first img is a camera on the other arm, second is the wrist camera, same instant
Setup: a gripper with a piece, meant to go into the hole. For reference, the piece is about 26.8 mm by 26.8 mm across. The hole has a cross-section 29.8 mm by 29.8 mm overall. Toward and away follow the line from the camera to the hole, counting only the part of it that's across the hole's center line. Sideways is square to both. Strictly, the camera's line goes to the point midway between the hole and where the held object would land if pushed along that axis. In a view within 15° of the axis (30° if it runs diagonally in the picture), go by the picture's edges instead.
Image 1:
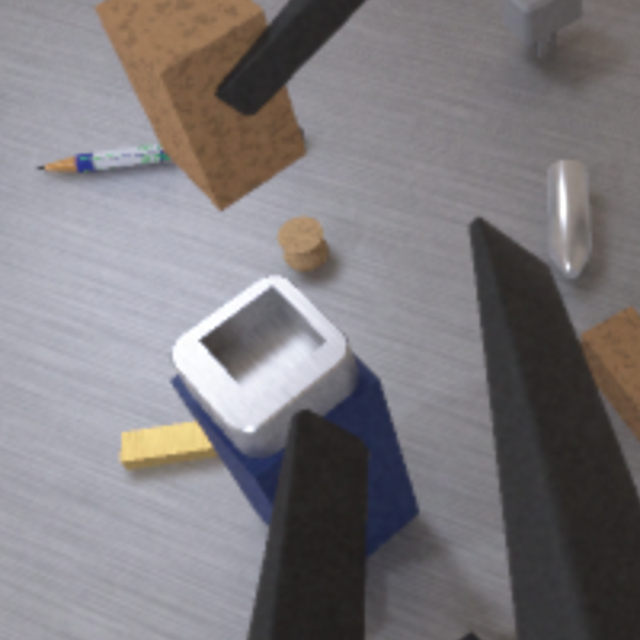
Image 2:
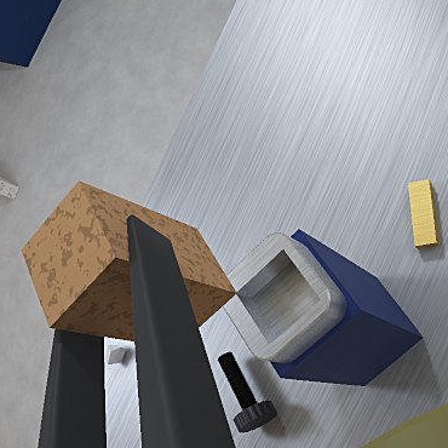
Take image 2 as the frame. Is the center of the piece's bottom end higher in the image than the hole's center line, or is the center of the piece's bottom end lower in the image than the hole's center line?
Lower
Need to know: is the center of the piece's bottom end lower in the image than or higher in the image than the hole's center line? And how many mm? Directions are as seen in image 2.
Lower, 7.4 mm
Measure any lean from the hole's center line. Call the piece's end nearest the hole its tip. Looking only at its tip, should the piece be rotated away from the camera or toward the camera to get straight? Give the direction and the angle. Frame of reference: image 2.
Away from the camera, 2°
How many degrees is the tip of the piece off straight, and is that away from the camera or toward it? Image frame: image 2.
2°, toward the camera
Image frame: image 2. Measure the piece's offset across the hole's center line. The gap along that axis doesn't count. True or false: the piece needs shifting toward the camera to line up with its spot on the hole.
False
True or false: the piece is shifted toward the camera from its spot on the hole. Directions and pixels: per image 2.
True
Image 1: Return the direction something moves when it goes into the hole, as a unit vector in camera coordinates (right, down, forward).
[0.05, 0.53, 0.85]
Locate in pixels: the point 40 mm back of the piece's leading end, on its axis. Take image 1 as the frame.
(191, 41)
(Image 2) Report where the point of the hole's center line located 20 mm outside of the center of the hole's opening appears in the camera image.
(253, 288)
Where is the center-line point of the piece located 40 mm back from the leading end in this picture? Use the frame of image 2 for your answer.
(92, 261)
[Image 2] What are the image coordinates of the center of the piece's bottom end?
(186, 287)
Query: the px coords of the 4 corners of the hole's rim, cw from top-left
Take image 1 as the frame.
(197, 339), (272, 284), (328, 340), (251, 399)
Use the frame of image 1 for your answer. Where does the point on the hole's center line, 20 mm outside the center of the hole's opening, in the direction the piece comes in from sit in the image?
(246, 306)
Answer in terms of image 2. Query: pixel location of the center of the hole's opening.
(276, 296)
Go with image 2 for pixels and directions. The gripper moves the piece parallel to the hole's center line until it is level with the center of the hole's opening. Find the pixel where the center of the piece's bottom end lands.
(295, 321)
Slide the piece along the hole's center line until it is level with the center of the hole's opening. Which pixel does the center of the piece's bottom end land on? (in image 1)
(297, 311)
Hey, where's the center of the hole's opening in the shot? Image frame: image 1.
(262, 340)
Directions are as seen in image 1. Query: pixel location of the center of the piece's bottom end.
(234, 152)
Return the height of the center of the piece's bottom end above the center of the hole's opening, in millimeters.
78.0 mm
